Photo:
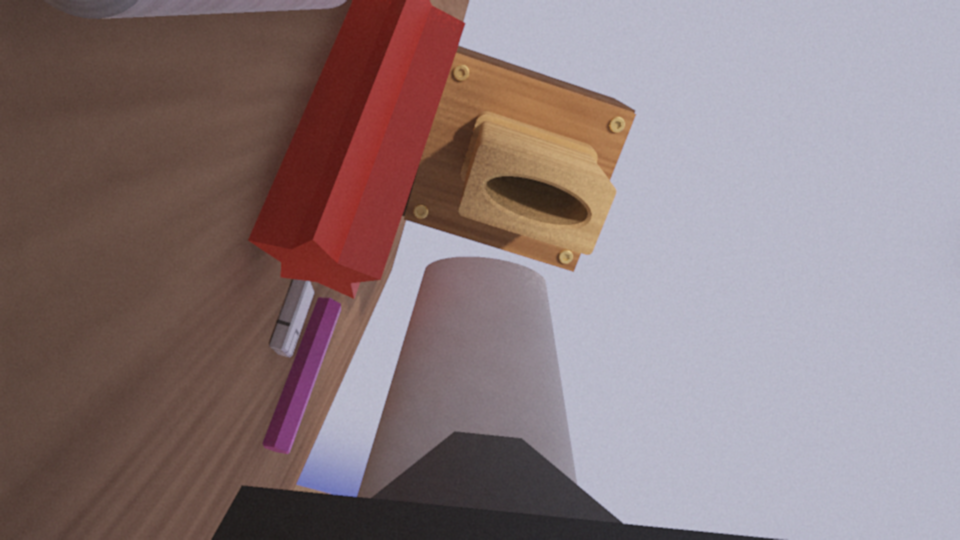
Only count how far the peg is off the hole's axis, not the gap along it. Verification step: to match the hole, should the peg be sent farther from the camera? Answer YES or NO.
NO
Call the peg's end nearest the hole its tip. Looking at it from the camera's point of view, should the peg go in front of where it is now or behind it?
front
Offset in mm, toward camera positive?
-10 mm
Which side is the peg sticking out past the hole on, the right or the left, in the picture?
left
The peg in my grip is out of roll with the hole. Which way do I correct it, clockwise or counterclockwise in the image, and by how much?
Clockwise, by 11°.
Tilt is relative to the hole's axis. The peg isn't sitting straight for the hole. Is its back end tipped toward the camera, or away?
Away
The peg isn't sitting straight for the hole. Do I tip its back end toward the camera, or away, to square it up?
Toward
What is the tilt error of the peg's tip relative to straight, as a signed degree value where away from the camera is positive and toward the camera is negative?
-2°
